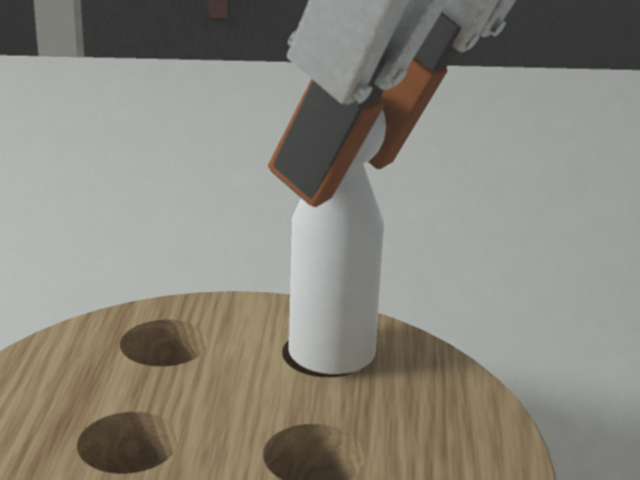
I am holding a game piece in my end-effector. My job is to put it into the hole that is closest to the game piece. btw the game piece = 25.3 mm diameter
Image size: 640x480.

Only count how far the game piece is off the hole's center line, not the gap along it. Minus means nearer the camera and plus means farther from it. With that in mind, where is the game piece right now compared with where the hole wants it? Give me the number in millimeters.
-1.0 mm

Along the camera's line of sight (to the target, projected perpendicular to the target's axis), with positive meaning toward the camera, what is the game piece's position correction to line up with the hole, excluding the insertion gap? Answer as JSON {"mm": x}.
{"mm": -1.0}

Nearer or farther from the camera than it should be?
nearer

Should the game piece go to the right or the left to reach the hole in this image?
The left

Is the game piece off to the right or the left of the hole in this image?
The right
